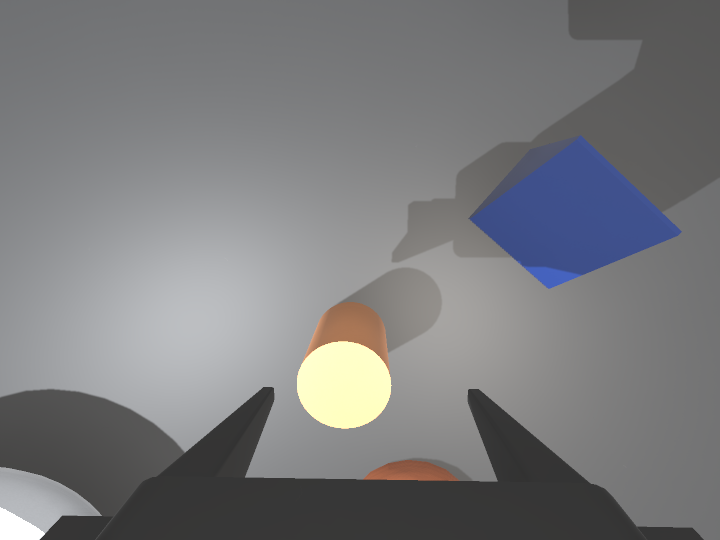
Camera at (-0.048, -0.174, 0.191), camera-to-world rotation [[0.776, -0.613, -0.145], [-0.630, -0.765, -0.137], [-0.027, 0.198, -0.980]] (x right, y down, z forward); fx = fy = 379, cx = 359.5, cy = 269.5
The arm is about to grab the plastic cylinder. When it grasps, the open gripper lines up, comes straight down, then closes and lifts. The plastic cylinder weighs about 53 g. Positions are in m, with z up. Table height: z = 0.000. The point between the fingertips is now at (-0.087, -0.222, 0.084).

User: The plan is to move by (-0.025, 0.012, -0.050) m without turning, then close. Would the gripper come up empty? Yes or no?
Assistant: Yes

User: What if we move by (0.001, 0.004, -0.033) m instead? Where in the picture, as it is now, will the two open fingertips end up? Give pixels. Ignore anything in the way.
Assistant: (290, 340) and (442, 341)

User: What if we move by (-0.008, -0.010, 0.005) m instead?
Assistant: (271, 439) and (469, 442)
